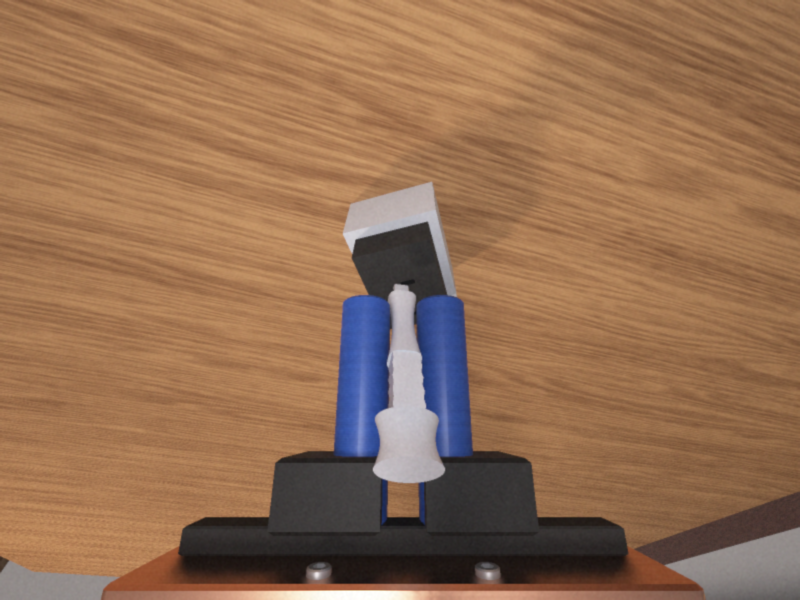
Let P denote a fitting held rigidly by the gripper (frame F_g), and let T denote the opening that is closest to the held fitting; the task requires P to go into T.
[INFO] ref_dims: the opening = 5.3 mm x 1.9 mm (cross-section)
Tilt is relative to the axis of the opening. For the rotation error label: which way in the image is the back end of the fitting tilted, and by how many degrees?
Right, 2°

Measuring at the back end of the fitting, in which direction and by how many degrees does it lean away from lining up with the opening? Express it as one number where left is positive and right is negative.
-2°

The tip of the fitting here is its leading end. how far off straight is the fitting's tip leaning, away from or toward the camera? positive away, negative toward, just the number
+4°

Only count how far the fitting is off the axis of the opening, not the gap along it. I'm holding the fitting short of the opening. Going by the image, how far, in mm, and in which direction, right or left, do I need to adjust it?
2.2 mm, right

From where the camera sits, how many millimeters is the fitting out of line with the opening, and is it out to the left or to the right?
2.2 mm, to the left

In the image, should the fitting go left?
No

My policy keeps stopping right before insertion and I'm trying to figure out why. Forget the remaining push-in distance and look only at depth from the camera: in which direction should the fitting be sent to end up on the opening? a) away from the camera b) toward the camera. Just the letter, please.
a

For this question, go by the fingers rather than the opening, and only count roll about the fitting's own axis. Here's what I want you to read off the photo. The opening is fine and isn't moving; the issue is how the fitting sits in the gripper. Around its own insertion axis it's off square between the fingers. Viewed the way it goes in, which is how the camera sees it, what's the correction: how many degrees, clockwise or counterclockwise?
10 degrees counterclockwise

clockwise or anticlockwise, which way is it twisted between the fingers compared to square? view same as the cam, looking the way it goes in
clockwise

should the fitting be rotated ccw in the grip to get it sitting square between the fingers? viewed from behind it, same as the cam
yes

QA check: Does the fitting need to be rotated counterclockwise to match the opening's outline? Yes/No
Yes

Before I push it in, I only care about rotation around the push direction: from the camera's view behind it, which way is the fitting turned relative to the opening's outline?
Clockwise
